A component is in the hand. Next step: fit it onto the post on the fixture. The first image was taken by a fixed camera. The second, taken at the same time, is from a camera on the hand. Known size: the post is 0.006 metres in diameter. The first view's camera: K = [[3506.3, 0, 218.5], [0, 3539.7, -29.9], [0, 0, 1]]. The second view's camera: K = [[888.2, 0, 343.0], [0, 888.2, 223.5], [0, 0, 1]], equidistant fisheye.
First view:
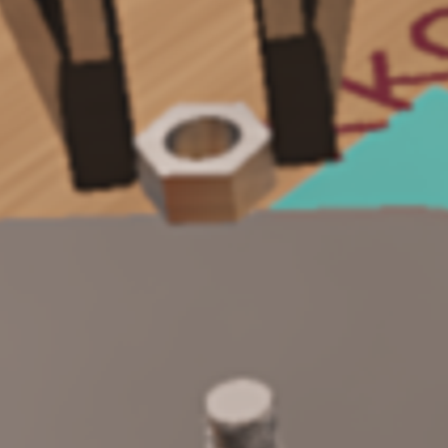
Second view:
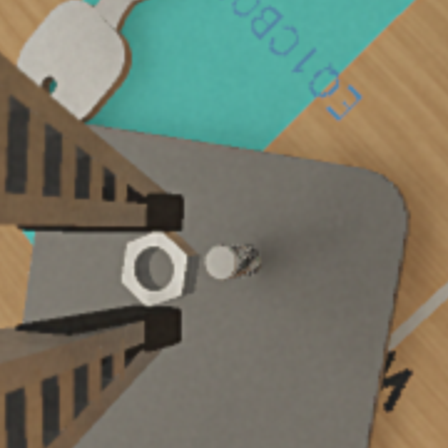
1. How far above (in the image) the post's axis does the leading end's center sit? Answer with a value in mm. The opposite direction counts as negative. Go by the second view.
0.0

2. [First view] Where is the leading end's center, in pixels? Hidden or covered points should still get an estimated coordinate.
(209, 191)

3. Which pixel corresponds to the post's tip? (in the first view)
(238, 400)

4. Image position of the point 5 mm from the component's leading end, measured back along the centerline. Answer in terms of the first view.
(202, 139)

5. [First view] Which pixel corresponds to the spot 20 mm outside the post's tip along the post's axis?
(211, 202)

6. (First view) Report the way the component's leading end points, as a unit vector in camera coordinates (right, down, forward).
[0.11, 0.85, 0.51]

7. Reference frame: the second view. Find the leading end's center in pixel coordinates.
(168, 267)

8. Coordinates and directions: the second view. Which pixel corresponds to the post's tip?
(220, 262)

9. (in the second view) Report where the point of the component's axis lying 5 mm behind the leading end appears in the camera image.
(154, 268)

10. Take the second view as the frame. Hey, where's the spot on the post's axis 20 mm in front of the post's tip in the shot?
(171, 267)

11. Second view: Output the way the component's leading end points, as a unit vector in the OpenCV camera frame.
[0.23, 0.01, 0.97]

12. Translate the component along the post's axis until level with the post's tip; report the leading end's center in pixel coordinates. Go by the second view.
(221, 262)

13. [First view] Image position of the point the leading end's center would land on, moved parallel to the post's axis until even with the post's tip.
(238, 401)
